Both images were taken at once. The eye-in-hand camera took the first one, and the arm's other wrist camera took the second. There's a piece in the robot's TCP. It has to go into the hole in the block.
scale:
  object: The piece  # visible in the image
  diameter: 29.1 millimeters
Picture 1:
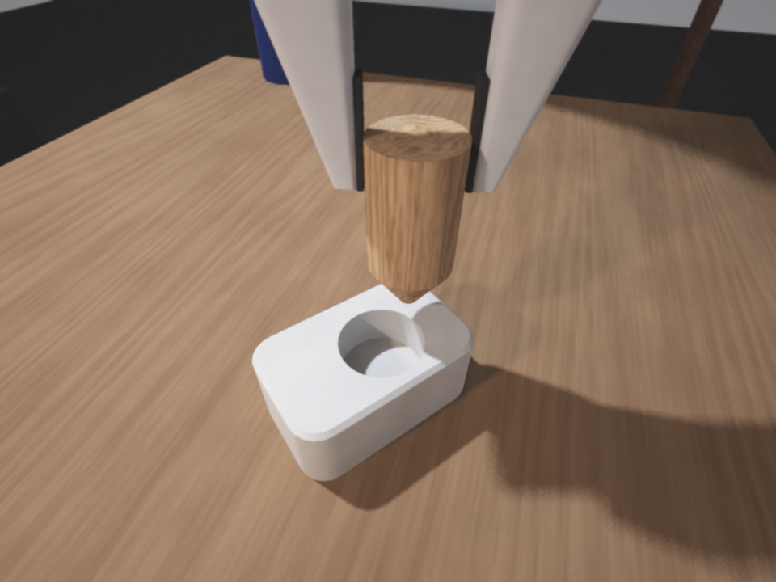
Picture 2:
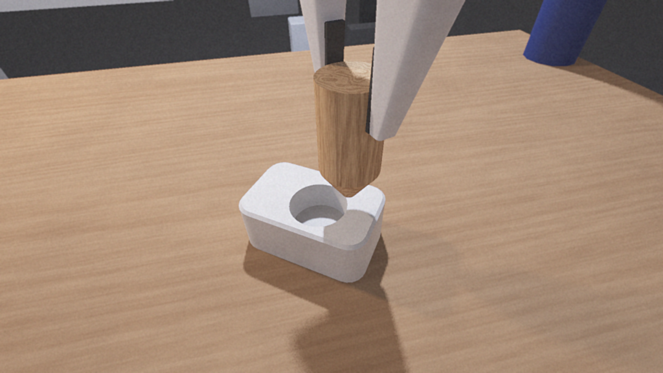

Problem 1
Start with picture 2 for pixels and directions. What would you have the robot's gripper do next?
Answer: Shift the piece 16.0 mm left and 1.9 mm farther from the camera. Then push it straight in.

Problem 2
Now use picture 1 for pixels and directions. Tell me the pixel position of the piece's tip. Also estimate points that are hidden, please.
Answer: (408, 297)

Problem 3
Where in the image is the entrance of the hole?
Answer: (381, 341)

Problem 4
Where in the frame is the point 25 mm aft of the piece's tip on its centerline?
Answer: (411, 243)

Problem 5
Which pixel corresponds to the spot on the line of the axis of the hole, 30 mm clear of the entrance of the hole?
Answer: (381, 279)

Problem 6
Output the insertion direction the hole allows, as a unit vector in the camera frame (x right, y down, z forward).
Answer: [-0.01, 0.72, 0.69]

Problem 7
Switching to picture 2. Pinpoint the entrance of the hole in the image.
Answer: (318, 203)

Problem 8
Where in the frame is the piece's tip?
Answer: (348, 193)

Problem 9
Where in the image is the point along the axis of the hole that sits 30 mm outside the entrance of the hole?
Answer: (315, 159)

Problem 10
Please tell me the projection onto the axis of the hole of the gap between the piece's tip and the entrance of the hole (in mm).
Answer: 9.3

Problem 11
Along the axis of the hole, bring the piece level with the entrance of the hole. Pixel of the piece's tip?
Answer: (348, 205)

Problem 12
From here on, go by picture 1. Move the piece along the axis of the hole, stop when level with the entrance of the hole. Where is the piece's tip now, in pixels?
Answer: (406, 314)
